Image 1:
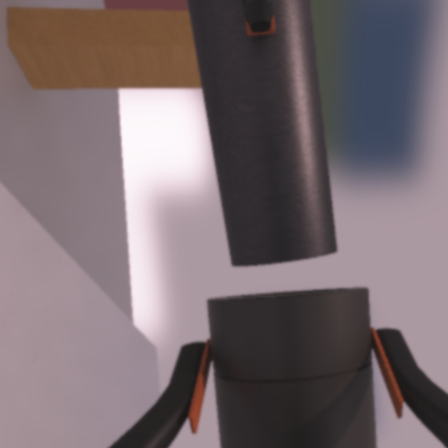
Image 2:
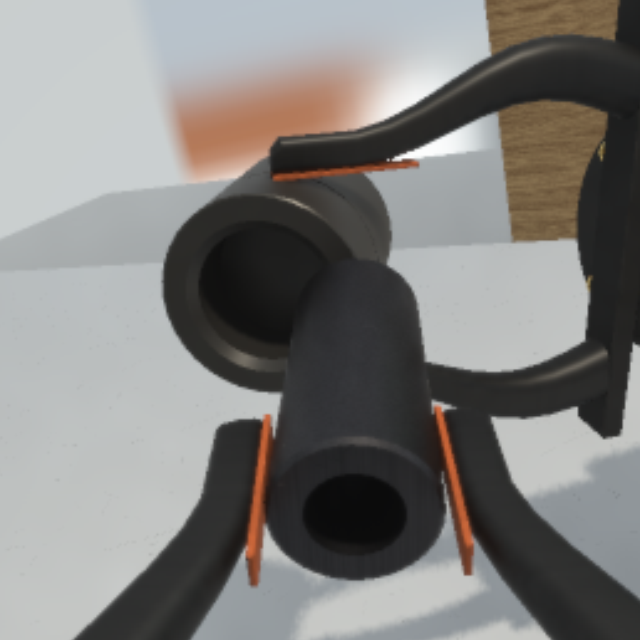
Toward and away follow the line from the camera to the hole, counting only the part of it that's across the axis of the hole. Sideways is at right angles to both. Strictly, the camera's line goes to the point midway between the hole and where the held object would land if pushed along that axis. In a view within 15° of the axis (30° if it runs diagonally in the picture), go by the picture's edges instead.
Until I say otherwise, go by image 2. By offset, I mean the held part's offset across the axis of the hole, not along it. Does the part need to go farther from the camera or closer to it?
Farther from the camera, by 10.0 mm.

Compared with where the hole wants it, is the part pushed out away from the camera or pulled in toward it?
Pulled in

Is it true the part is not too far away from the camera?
Yes

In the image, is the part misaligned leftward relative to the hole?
No

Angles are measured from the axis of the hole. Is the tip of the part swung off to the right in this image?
No.

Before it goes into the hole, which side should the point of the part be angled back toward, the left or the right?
It should be angled back toward the right.
